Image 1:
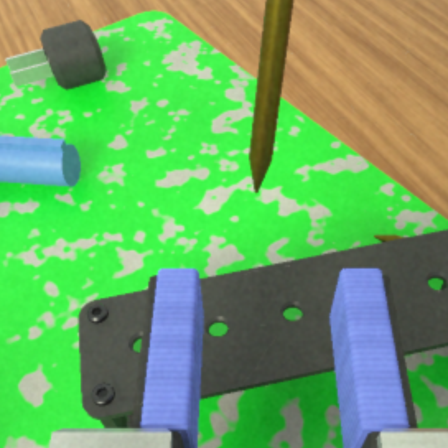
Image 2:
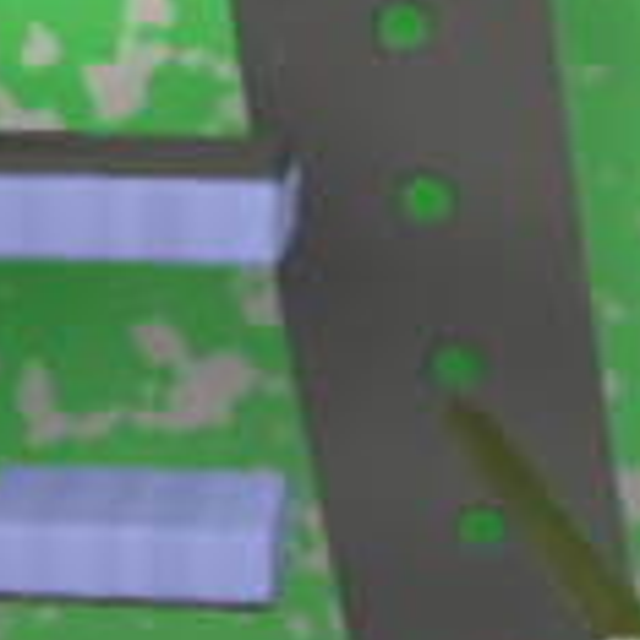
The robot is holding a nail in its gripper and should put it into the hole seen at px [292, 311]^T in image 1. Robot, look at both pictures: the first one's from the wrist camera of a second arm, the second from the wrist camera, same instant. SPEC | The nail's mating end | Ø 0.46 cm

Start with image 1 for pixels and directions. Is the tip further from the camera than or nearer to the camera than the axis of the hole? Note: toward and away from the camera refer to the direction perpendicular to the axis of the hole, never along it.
nearer

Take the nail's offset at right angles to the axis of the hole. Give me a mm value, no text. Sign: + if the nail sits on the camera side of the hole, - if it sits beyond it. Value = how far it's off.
1.1

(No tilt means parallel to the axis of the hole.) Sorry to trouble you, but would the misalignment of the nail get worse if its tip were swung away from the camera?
No

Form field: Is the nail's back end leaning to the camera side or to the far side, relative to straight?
The back end leans 19° to the far side.

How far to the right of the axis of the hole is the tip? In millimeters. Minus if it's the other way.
-8.1

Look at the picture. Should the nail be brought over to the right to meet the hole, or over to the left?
right

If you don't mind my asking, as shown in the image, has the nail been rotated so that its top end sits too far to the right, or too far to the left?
Its top end sits 8° too far to the right.

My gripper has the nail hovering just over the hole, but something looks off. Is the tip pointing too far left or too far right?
Too far left.

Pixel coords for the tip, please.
[256, 192]

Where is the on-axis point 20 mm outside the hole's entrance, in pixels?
[294, 261]

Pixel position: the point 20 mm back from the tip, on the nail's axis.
[269, 86]

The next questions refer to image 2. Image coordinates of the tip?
[446, 398]

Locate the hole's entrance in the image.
[453, 369]

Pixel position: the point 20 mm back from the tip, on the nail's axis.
[522, 496]

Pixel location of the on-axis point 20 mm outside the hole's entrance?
[452, 416]

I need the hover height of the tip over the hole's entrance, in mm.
42.4

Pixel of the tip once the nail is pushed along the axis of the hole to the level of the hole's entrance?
[449, 301]

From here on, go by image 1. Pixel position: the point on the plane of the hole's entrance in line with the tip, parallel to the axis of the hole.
[262, 314]

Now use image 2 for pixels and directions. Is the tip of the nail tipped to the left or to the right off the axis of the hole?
left

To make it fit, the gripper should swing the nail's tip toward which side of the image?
Right

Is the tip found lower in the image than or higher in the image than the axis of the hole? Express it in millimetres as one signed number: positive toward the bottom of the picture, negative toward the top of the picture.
-8.1

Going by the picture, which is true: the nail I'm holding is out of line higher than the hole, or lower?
higher
